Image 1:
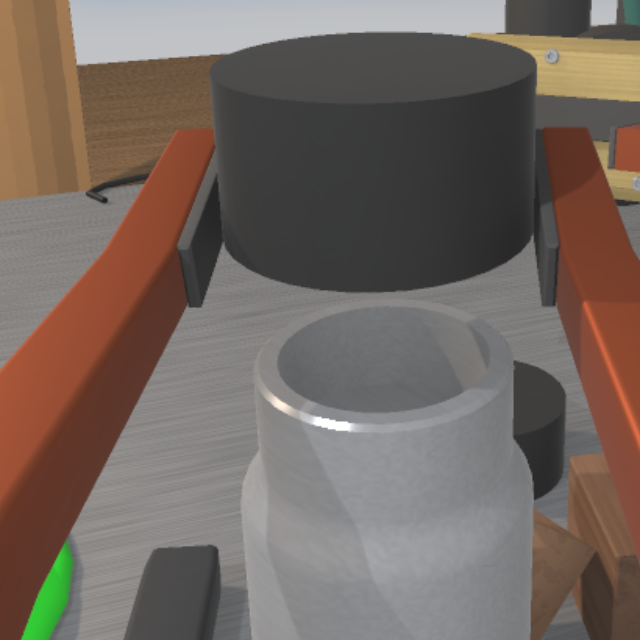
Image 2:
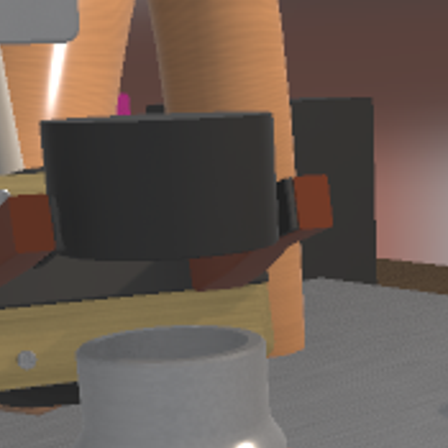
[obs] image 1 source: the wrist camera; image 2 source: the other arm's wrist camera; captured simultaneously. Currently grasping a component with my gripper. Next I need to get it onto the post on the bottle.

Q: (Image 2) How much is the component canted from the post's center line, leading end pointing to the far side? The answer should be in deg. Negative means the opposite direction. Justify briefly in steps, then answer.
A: If it were straight, the component would be seen about 83° from end-on
It's seen about 83° from end-on
Its back end leans 83 - 83 = 0°
=> 0
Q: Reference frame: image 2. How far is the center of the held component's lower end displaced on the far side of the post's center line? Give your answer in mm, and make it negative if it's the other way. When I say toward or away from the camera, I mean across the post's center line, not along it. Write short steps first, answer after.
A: Image 2: leading end at (166, 245), post at (171, 342)
Image 1: leading end at (379, 226), post at (384, 354)
Let g be the gap along the axis, d the offset away from image 2's camera, and s the offset to the right in image 2
s ≈ 0.7 mm
In image 2 it looks 19.0 mm out along the axis: 0.98 g + 0.2 d = 19.0
In image 1 it looks 17.9 mm out along the axis: 0.87 g - 0.46 d + 0.16 s = 17.9
Solving: g = 19.7 mm, d = -1.4 mm
=> -1.4
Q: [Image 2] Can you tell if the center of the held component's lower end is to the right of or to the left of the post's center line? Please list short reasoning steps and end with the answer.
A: Leading end at (166, 245), post at (171, 342)
Gap along the axis ≈ 19.6 mm
Pushed straight on, it lands at (174, 344)
Its miss has a component of 3.4 px right
Scale that way ≈ 5.01 px/mm
Offset = 3.4 / 5.01 = 0.7 mm
=> right
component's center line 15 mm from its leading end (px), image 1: (376, 125)
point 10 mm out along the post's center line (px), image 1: (382, 292)
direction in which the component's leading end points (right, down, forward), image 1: [0.01, 0.95, 0.31]
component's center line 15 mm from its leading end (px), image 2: (160, 165)
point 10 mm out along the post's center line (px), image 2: (167, 293)
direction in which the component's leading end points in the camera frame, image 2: [0.03, 0.94, 0.33]
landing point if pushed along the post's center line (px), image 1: (383, 349)
